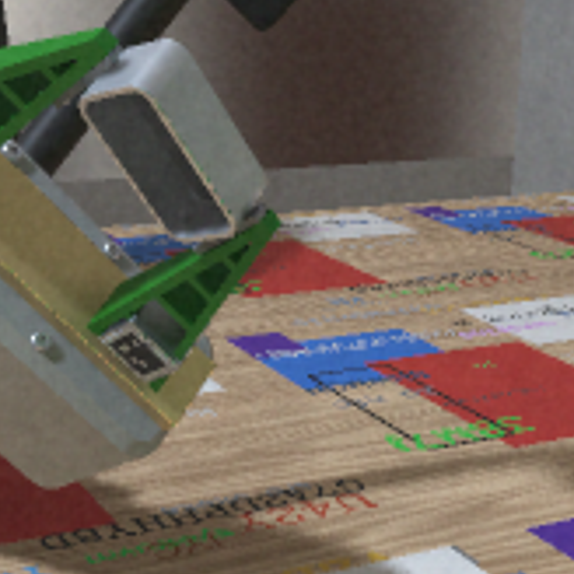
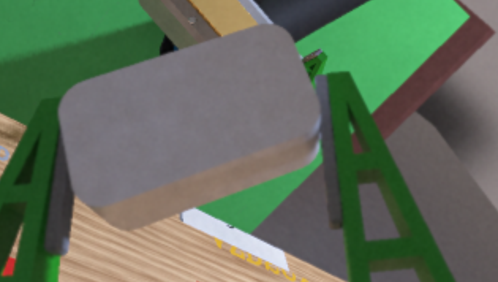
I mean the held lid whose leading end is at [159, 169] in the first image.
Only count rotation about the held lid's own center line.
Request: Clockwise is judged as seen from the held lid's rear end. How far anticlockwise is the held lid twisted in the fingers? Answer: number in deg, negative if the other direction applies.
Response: +16.0
